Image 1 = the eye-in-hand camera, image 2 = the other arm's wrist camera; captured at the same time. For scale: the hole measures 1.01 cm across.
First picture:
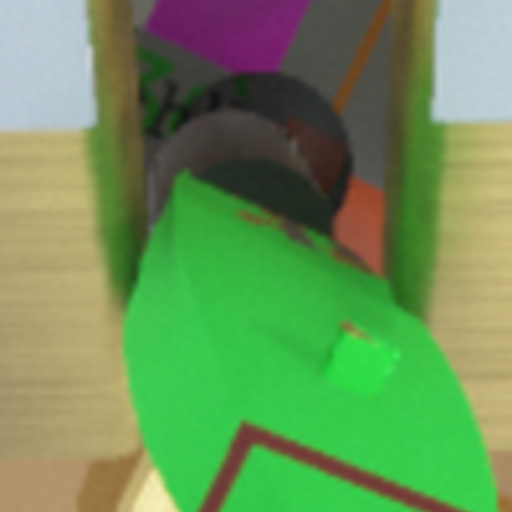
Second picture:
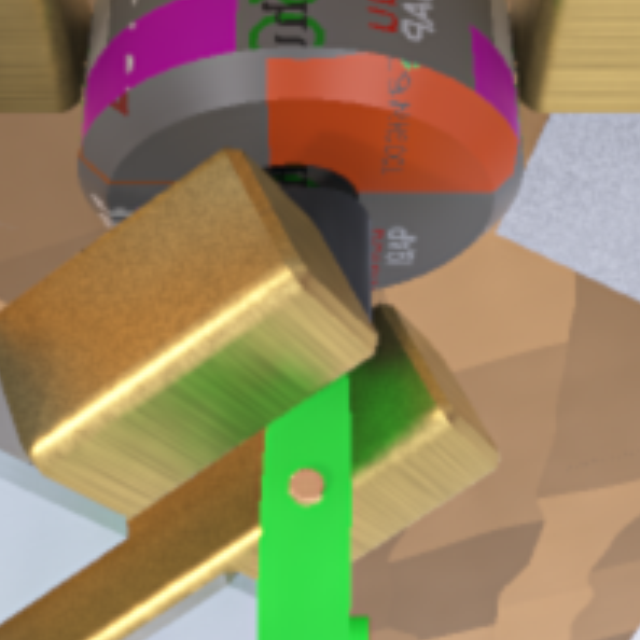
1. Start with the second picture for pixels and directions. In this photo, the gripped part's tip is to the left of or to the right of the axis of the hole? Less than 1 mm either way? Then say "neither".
Right

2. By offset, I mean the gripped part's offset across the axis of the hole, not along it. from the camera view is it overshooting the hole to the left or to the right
to the right

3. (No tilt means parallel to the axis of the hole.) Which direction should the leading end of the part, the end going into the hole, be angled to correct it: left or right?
left

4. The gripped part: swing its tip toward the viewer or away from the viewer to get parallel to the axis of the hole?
Toward

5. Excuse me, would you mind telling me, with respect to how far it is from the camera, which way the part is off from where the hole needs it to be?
Too far from the camera
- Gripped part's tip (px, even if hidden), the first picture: (228, 192)
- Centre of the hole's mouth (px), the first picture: (259, 166)
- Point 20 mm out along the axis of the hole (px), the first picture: (260, 275)
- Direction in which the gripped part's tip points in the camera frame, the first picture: [-0.11, -0.52, 0.85]
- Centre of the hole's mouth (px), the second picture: (293, 199)
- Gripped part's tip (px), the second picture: (314, 220)
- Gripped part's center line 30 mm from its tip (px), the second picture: (304, 593)
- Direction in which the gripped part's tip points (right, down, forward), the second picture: [0.03, -0.83, 0.55]
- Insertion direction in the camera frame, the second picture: [0.00, -0.89, 0.46]
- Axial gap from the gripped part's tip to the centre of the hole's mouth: 1 mm
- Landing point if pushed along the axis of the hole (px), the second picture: (314, 206)
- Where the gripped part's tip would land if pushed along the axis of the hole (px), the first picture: (229, 186)
